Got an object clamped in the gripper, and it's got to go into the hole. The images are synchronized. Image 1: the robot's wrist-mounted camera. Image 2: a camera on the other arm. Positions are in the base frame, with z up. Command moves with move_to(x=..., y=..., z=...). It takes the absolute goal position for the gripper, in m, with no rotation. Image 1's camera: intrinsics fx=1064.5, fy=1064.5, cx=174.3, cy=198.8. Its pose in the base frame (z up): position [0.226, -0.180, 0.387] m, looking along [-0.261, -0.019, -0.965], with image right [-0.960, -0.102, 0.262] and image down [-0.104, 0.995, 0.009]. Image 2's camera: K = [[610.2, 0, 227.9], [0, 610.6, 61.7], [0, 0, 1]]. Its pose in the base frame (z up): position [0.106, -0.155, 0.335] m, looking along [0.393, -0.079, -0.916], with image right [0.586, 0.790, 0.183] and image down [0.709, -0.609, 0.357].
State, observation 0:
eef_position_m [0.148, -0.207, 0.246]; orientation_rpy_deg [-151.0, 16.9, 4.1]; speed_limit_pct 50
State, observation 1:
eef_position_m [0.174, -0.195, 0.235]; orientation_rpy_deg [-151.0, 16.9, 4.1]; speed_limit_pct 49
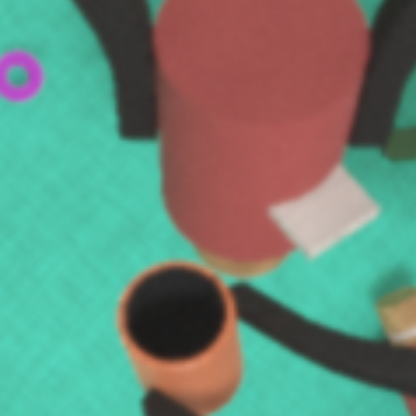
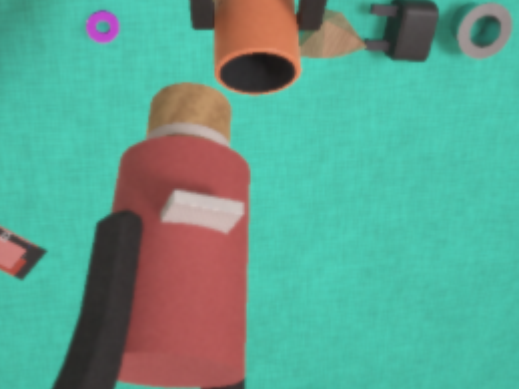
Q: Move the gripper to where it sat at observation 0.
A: move_to(x=0.148, y=-0.207, z=0.246)

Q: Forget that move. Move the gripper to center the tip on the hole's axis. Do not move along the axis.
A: move_to(x=0.187, y=-0.184, z=0.235)

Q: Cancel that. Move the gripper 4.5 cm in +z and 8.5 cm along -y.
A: move_to(x=0.174, y=-0.280, z=0.280)

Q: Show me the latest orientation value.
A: [-151.0, 16.9, 4.1]
